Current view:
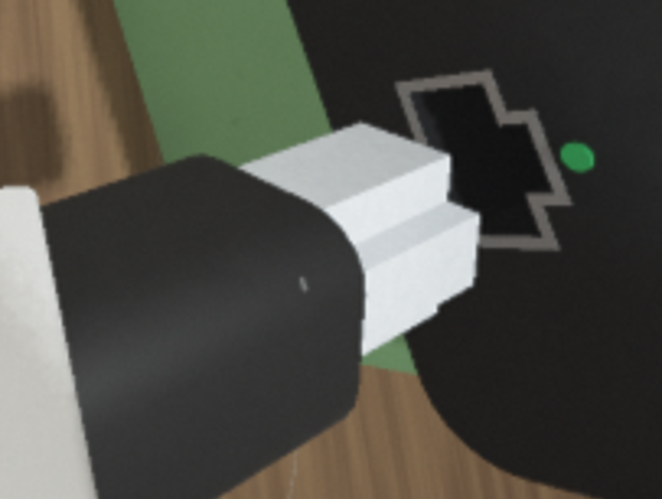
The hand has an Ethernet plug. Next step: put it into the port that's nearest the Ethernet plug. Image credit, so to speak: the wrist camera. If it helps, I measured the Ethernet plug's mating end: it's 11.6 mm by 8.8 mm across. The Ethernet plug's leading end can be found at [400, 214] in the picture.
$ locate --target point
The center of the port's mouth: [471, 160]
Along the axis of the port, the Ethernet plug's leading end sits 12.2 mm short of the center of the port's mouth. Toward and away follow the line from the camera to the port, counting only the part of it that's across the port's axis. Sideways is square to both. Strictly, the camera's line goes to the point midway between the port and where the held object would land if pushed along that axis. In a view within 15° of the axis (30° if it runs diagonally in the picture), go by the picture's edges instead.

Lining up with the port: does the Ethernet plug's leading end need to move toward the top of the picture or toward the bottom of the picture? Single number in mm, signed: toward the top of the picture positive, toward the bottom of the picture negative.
+1.1
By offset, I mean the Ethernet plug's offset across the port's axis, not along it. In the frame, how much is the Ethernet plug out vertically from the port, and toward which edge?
1.1 mm, toward the bottom edge
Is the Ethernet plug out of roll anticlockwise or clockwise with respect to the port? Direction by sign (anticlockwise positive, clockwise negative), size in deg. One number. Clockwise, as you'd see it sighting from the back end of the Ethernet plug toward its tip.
-25
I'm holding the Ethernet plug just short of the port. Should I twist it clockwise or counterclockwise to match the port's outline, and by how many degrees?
Counterclockwise, 25 degrees.
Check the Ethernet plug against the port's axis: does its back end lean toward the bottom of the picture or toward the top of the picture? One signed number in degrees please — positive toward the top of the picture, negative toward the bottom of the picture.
+1
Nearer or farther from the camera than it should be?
nearer
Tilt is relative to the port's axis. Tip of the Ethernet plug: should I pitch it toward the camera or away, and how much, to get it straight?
Toward, 5°
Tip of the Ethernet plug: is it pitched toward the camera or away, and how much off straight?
Away, 5°
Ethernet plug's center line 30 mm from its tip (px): [79, 361]
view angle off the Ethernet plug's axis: 38 deg
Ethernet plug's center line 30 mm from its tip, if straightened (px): [62, 383]
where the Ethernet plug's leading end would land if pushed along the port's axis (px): [499, 164]
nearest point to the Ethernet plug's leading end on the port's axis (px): [372, 209]
